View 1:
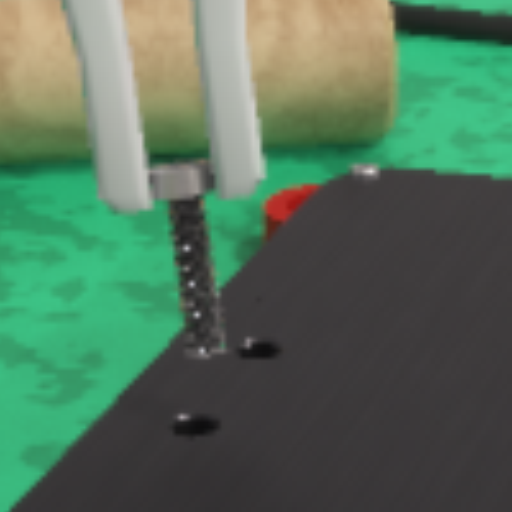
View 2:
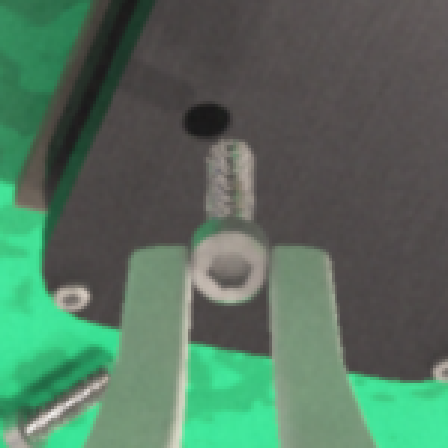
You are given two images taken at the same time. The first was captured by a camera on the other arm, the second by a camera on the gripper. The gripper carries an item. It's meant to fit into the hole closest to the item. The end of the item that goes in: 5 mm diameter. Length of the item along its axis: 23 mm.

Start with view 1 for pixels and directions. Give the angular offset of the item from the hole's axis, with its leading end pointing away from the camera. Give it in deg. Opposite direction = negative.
-15.1

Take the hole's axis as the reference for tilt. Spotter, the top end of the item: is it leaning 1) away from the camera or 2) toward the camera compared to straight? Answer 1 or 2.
1

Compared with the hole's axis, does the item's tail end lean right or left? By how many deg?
left, 5.3°

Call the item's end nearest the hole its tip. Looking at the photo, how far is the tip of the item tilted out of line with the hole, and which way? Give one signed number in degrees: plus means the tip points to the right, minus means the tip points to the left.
5.3°

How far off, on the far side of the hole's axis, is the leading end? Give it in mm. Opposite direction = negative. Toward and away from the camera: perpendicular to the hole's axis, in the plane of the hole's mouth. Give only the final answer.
2
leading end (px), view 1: (207, 352)
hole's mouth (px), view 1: (193, 424)
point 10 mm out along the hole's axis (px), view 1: (189, 348)
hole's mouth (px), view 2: (206, 122)
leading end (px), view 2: (229, 157)
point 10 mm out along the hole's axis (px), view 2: (213, 181)
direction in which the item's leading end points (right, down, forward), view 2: [0.00, -0.29, 0.96]
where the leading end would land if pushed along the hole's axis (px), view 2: (223, 109)
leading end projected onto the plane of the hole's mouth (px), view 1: (210, 416)
